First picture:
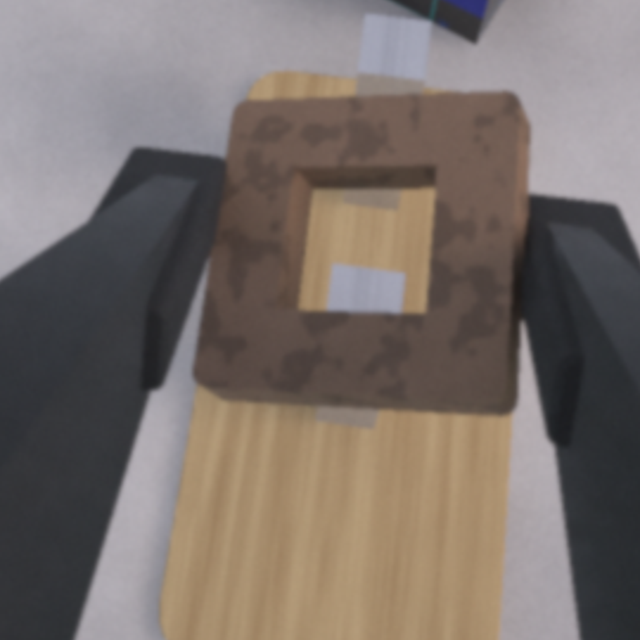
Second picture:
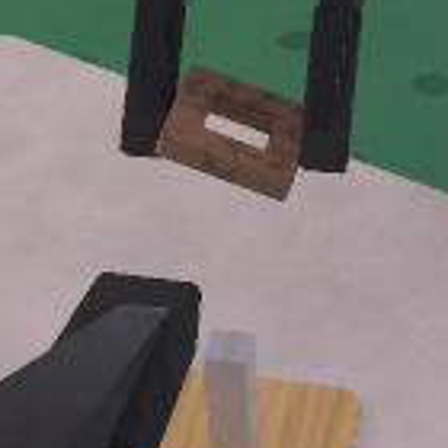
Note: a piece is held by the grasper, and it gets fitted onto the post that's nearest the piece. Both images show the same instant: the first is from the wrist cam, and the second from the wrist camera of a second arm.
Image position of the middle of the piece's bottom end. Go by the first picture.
[374, 257]
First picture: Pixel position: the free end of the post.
[364, 303]
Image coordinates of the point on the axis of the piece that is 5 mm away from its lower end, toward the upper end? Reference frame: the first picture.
[358, 238]
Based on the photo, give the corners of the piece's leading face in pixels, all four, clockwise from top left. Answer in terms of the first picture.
[254, 124], [532, 116], [518, 418], [213, 401]
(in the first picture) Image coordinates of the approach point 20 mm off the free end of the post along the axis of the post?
[374, 249]
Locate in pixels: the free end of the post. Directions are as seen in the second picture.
[229, 345]
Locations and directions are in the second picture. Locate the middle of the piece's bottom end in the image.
[232, 141]
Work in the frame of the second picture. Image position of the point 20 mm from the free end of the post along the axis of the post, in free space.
[224, 273]
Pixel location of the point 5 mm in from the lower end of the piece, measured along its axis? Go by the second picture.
[240, 122]
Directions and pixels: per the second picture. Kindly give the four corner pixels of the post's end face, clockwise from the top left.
[212, 329], [254, 333], [245, 362], [203, 358]
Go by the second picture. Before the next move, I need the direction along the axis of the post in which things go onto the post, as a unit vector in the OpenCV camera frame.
[0.03, 0.80, 0.60]
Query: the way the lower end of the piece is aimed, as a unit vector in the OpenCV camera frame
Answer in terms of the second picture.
[-0.30, 0.74, 0.60]
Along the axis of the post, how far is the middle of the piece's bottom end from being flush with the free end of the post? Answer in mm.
46.1 mm
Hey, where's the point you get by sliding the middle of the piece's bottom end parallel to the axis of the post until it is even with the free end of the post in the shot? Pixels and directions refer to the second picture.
[241, 314]
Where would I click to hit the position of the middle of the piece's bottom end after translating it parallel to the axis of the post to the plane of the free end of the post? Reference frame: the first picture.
[350, 383]
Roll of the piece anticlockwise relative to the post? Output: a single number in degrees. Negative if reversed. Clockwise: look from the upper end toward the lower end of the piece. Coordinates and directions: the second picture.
1
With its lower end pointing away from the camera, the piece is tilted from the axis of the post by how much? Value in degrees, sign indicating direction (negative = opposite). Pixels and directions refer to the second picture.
3
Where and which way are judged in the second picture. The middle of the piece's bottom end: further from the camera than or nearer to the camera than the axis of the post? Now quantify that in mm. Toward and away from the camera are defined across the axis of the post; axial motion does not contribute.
further, 9.7 mm
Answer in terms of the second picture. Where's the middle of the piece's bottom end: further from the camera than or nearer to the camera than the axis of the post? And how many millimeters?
further, 9.7 mm
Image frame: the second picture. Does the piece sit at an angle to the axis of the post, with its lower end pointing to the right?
no
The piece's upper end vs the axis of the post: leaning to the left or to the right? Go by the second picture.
right
